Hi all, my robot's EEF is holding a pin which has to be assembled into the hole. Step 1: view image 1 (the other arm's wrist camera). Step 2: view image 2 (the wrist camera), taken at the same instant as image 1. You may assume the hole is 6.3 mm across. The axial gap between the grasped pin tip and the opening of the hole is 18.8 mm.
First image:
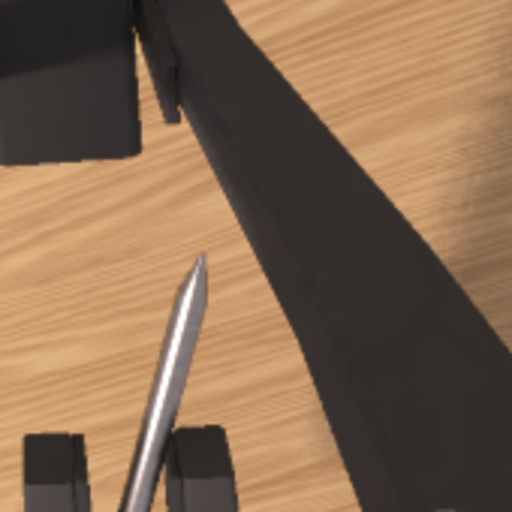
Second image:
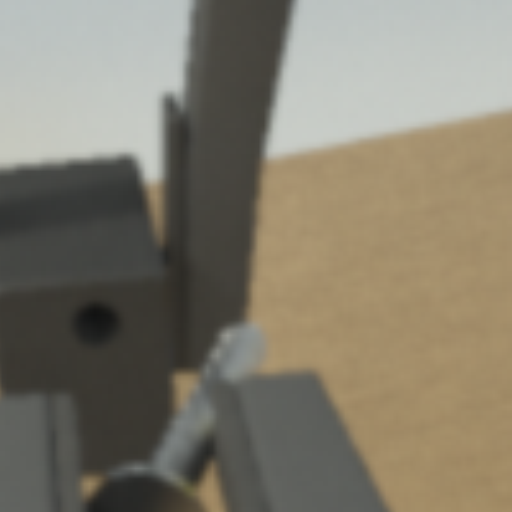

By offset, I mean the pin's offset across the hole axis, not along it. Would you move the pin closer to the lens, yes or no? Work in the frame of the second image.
No

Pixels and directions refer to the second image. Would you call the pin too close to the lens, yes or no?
Yes

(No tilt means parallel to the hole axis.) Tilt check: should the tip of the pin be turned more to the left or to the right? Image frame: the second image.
left

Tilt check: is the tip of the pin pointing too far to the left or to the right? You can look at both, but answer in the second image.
right

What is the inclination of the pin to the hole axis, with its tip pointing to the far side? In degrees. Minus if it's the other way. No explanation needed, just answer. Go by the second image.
10

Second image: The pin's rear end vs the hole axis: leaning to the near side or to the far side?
Near side
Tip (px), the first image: (203, 252)
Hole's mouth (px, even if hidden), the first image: (79, 139)
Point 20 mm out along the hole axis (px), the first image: (89, 238)
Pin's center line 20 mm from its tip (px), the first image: (175, 357)
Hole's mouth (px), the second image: (96, 325)
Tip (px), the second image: (255, 327)
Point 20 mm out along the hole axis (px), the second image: (106, 396)
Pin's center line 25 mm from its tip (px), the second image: (216, 399)
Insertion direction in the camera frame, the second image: [0.01, -0.42, 0.91]
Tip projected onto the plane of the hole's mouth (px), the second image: (235, 264)
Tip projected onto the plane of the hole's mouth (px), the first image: (199, 156)
